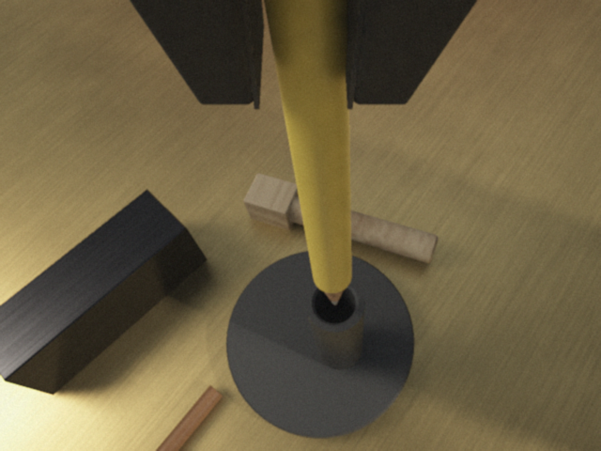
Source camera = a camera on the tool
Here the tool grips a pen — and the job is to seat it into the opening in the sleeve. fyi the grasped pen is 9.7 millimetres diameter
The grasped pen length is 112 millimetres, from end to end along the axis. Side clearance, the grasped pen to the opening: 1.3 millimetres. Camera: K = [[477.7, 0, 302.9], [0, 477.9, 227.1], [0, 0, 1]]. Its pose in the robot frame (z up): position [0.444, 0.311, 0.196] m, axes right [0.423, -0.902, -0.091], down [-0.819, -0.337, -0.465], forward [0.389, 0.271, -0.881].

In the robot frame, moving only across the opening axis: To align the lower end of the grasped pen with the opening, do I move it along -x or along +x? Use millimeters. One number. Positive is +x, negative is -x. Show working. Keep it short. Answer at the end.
Move right ≈ 0.0 mm, along [0.48, -0.88, 0.00]
Move farther from the camera ≈ 1.5 mm, along [0.88, 0.48, 0.00]
x: 0.0 × 0.48 + 1.5 × 0.88 = 1.3 mm
So: 1.3
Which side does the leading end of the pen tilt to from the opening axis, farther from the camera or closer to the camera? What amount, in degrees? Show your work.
If it were straight, the pen would be seen about 19° from end-on
It's seen about 22° from end-on
Its back end leans 22 - 19 = 3° farther from the camera, so its leading end points closer to the camera
So: Closer, 3 deg
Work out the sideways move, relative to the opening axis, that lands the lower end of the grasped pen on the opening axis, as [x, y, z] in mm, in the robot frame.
[1.3, 0.7, 0.0]
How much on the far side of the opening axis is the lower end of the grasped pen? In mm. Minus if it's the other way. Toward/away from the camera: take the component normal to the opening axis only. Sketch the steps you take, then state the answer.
Leading end at (335, 303), opening at (335, 302)
Gap along the axis ≈ 3.9 mm
Pushed straight in, it lands at (335, 307)
Its miss has a component of 5.0 px closer to the camera
Scale that way ≈ 3.28 px/mm
Offset = 5.0 / 3.28 = 1.5 mm
So: -1.5
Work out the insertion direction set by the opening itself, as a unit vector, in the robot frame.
[0.00, 0.00, -1.00]
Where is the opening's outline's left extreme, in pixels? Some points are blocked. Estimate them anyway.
(314, 304)
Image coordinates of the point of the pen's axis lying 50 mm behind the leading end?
(325, 207)
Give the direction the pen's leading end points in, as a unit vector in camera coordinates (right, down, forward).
[0.09, 0.51, 0.85]
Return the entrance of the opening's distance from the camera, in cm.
14.2 cm
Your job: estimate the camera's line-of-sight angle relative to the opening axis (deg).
19 deg
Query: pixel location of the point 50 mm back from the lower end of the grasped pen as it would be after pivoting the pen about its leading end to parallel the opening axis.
(326, 218)
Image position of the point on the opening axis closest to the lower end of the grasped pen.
(334, 298)
